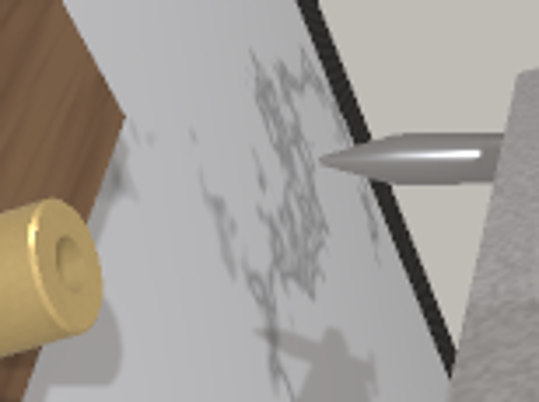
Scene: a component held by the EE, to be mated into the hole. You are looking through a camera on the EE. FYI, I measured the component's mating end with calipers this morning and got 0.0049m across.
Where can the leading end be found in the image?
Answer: x=319, y=161
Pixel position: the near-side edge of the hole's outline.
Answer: x=57, y=268
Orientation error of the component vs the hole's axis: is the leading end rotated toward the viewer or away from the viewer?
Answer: Toward
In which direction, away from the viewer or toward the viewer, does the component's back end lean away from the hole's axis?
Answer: Away
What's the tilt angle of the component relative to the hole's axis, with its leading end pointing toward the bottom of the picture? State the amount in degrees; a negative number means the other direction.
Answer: -16
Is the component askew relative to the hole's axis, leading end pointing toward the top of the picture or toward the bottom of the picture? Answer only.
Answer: Up
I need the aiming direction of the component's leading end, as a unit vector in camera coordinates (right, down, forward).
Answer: [-1.00, 0.01, -0.03]
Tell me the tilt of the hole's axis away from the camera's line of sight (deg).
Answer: 63 deg
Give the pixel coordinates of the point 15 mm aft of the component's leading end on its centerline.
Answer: x=477, y=158
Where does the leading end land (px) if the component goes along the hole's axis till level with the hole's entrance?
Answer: x=82, y=233
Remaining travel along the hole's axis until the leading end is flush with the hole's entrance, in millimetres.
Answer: 24.9 mm
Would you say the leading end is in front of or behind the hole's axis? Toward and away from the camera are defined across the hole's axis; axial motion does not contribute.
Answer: Behind
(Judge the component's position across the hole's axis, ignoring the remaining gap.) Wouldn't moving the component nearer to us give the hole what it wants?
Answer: Yes
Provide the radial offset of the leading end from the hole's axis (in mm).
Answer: 4.7 mm
